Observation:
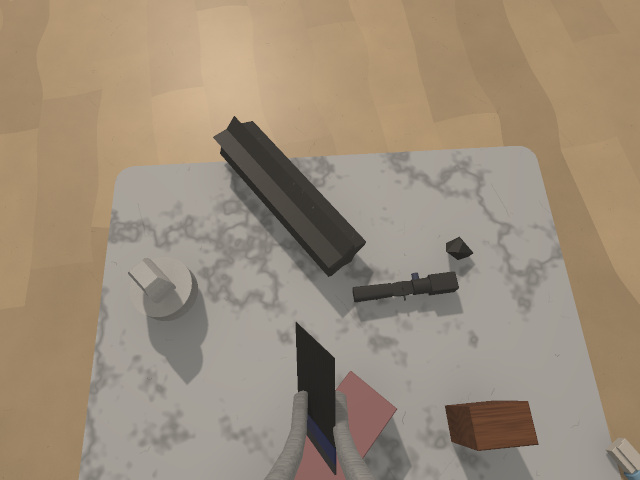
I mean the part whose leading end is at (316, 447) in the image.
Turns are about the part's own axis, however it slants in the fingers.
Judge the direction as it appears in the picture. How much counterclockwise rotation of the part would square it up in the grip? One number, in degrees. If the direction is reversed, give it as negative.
-27
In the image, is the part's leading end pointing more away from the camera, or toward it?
Away
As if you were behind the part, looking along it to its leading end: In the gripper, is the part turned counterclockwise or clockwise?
Counterclockwise
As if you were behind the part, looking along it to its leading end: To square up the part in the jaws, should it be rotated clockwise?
Yes
